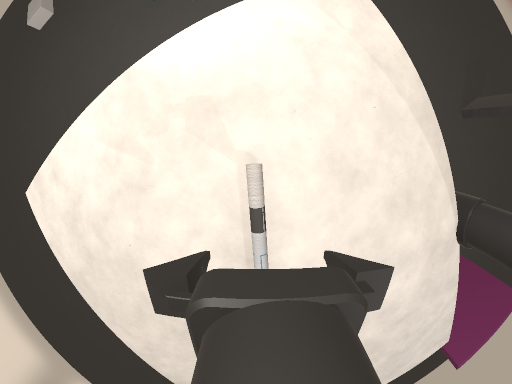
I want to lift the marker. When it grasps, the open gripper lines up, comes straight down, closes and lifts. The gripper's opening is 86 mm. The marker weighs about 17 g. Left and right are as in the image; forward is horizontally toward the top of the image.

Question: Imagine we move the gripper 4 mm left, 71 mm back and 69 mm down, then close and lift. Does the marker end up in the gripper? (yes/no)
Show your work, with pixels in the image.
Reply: Open fingertips: [223, 279] and [295, 279]
Their height above the table: 8 mm
Way in: clear.
The fingers overlap it by 9 mm from their tips.
Width at the pads: 16 mm
Once gripped, the pads press on it head-on.
Weight: about 17 g
Center of mass: [258, 230], 64 mm horizontally from the middle of where it's gripped
The pads can hold that.
Answer: yes
